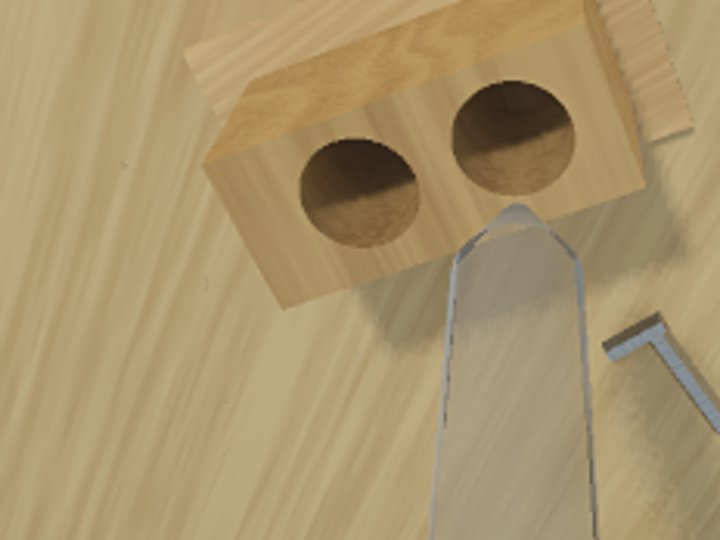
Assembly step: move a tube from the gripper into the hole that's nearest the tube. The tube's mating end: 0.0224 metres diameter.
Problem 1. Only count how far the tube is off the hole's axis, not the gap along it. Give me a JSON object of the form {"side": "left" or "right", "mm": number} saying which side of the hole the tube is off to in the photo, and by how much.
{"side": "right", "mm": 2}

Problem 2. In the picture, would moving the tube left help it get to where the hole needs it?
Yes

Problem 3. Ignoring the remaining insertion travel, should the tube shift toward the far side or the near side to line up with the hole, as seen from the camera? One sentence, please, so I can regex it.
It should shift toward the far side.

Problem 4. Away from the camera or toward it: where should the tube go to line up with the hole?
Away from it

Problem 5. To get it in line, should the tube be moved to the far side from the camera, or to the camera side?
To the far side from the camera, 2 mm.

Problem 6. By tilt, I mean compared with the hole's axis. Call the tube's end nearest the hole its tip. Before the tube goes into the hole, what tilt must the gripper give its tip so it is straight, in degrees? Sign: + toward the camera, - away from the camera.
-5°

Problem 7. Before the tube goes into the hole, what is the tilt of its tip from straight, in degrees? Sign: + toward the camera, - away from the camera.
+5°

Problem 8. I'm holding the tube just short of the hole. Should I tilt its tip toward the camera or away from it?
Away from the camera.
